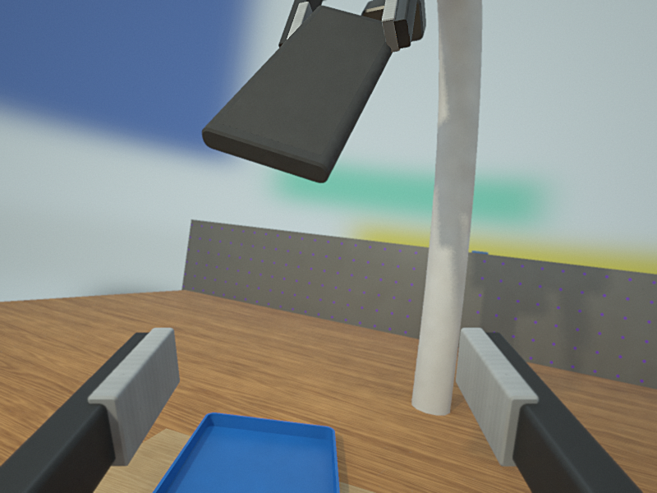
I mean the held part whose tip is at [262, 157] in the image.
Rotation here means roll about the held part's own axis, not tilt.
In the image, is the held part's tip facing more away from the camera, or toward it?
Toward
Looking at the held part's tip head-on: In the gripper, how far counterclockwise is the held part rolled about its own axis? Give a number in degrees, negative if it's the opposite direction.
-23
